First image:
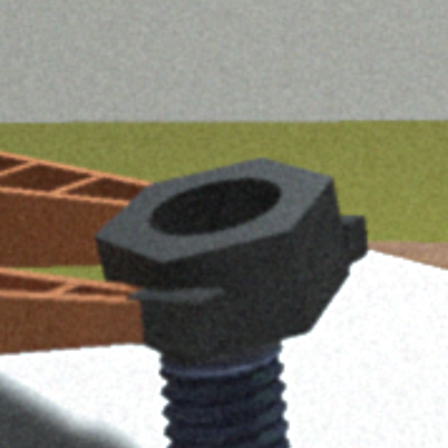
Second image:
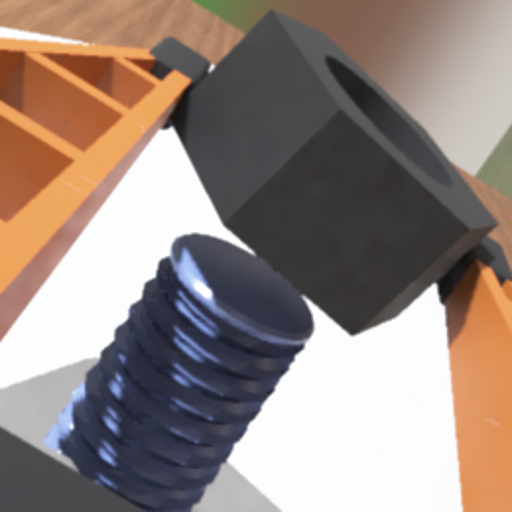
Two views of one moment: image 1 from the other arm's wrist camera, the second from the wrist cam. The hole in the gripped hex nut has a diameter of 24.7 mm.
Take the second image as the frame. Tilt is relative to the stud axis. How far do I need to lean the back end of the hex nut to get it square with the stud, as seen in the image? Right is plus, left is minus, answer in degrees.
-12°
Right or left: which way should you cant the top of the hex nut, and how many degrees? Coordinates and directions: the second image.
Left, 12 degrees
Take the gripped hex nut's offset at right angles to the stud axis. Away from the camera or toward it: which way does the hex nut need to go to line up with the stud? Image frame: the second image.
toward
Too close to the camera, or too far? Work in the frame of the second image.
Too far.
